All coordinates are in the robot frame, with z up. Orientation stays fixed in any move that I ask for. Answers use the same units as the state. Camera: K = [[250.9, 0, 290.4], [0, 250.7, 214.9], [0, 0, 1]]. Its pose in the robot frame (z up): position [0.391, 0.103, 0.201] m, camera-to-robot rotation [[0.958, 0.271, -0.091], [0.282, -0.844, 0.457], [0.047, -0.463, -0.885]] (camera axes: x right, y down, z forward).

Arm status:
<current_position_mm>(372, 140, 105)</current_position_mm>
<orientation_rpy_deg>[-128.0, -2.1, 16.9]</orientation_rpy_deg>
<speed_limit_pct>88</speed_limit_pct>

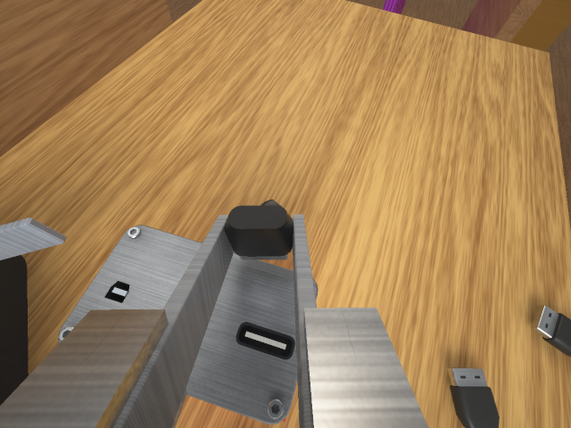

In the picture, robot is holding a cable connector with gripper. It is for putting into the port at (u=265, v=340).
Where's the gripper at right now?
(372, 140, 105)

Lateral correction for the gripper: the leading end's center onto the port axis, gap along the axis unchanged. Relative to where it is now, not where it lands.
(12, -33, 0)
